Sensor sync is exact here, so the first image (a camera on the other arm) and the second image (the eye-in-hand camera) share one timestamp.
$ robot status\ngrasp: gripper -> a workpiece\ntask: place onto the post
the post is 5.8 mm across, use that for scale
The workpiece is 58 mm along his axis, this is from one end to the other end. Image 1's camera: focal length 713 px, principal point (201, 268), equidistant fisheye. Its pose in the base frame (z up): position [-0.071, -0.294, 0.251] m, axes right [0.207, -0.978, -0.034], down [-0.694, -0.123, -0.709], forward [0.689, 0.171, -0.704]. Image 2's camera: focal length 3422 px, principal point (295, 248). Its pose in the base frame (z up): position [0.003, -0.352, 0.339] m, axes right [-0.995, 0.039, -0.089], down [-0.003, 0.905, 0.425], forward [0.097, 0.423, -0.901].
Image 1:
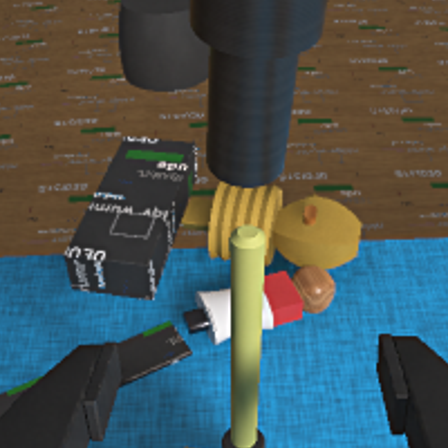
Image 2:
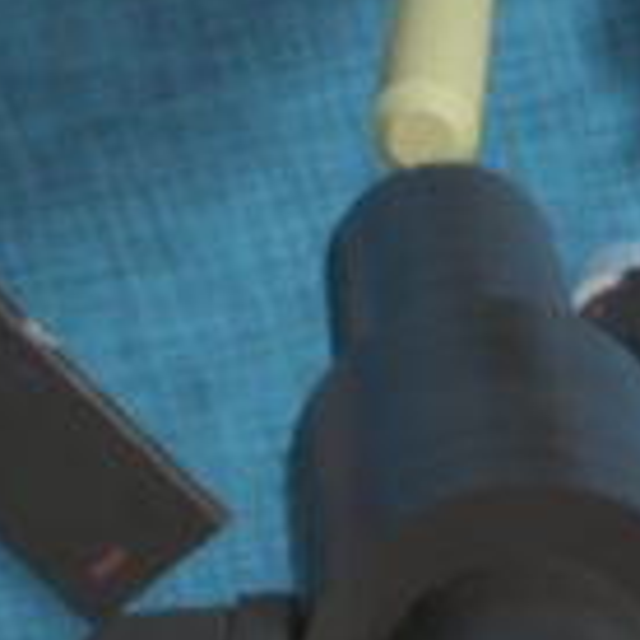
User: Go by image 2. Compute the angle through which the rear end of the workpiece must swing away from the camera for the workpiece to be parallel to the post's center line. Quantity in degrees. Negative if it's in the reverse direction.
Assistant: 5

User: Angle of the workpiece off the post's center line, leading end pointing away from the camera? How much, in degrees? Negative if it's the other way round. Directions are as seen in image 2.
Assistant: 5

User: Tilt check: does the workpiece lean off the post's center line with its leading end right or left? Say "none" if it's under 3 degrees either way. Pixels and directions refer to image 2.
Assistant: Left

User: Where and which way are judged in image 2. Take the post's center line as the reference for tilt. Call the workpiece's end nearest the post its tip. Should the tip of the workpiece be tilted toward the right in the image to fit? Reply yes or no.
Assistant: yes

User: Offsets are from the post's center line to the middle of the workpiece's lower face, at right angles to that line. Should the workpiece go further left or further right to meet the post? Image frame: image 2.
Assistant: left

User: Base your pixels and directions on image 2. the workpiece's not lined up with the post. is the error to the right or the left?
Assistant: to the right
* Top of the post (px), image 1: (247, 231)
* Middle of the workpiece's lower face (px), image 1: (245, 161)
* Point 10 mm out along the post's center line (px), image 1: (248, 183)
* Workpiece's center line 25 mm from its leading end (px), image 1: (257, 17)
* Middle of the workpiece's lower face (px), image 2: (441, 272)
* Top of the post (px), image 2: (421, 139)
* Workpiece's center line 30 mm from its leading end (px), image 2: (492, 539)
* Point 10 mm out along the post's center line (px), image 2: (409, 219)
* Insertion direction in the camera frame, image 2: [0.09, -0.42, 0.90]
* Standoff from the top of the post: 16 mm
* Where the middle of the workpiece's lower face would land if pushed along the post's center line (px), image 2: (456, 143)
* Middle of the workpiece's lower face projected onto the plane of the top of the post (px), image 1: (244, 239)

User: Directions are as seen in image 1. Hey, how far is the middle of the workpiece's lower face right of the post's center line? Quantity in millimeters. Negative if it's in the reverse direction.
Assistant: -1

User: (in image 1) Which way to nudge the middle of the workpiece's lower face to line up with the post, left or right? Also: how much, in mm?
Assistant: Right, 1 mm
